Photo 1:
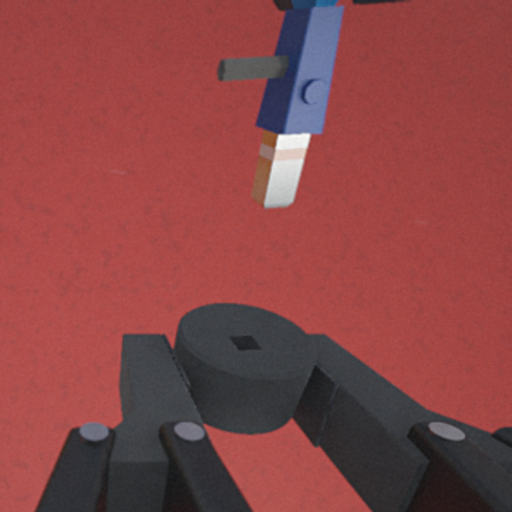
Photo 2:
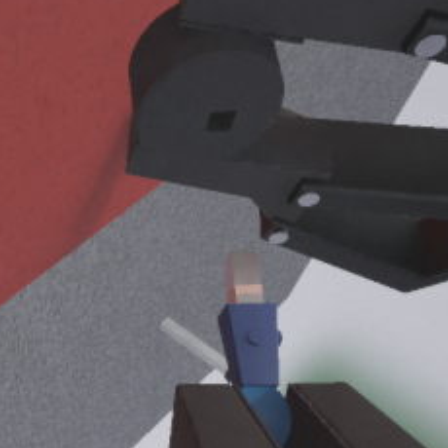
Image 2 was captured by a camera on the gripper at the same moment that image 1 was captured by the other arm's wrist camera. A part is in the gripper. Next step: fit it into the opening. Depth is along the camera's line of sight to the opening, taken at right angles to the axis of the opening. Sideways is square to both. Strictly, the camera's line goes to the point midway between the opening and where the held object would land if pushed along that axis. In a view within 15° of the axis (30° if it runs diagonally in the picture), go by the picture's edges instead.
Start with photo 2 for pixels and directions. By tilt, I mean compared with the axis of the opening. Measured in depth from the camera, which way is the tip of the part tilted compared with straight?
Toward the camera
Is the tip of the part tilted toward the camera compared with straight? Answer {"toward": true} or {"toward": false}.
{"toward": true}
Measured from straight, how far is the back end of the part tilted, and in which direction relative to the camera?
3°, away from the camera
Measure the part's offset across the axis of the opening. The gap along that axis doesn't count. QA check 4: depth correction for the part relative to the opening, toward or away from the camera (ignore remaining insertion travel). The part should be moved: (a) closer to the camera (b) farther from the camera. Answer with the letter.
a
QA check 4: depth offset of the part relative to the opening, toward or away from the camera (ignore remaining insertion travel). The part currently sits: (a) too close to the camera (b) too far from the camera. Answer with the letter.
b
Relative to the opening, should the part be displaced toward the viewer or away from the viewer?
Toward the viewer
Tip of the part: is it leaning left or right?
Right.
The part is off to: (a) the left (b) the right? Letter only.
a
